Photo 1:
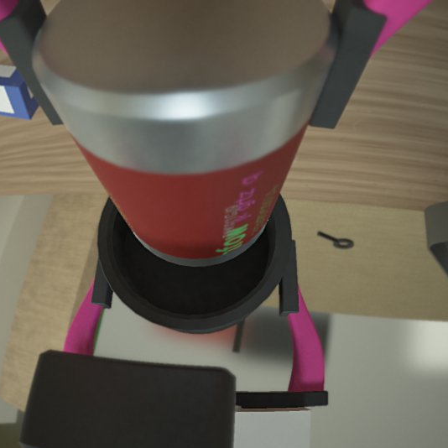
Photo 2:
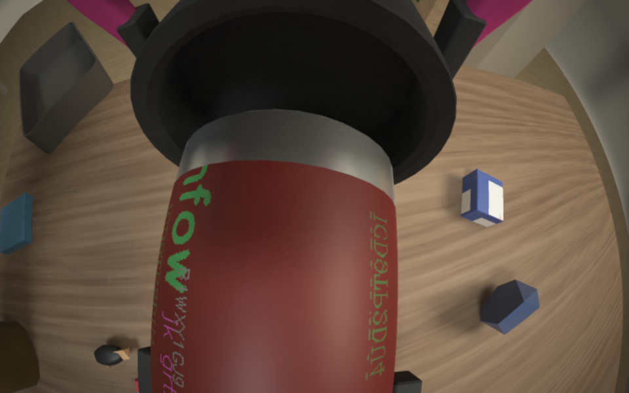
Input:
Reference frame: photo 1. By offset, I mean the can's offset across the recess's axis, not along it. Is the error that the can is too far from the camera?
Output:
Yes

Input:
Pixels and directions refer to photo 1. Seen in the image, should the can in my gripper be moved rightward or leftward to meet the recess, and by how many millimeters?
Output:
Leftward, 3.8 mm

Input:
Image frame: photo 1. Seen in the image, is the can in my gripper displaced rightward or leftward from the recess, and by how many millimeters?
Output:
Rightward, 3.8 mm

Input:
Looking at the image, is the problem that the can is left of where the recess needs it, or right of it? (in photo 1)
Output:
It's right of it.
